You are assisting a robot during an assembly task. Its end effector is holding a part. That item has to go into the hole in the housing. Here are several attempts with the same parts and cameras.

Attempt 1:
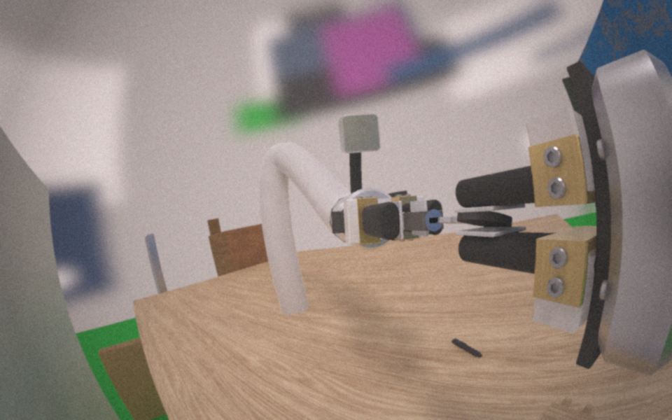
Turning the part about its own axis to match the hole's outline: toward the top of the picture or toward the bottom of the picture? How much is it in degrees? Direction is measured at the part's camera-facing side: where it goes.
13° down

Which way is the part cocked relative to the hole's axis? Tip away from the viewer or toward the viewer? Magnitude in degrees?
0°

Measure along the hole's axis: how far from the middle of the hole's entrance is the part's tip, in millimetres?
6.6 mm

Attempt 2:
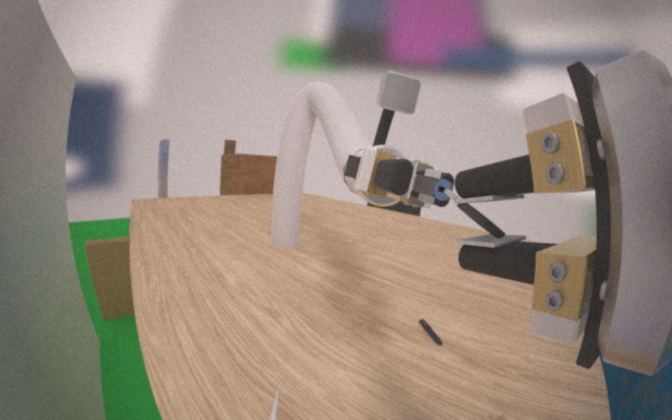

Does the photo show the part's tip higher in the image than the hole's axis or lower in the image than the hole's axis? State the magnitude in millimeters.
0.1 mm higher

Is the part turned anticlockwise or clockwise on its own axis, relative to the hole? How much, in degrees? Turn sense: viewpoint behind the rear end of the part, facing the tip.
13° clockwise

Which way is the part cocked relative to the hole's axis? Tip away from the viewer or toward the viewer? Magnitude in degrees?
1° away

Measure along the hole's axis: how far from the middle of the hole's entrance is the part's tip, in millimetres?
8.9 mm
